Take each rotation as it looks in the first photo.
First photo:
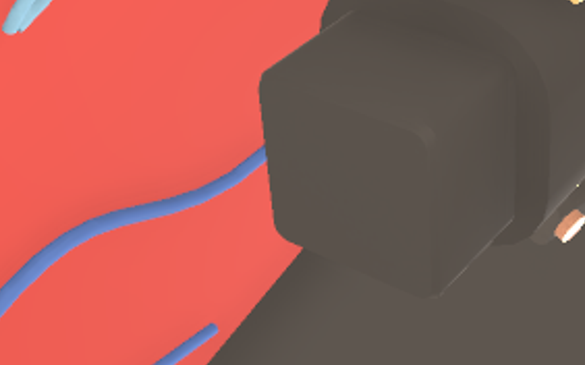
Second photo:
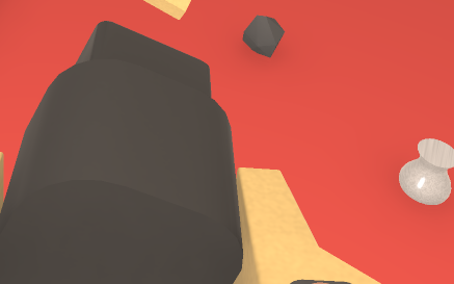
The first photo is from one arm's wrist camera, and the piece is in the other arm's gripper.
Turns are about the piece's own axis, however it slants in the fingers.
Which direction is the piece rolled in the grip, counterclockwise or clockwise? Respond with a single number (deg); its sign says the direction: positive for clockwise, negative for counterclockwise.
-21.6
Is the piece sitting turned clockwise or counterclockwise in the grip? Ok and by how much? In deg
Counterclockwise, 21.6 deg
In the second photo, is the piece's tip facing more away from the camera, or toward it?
Away
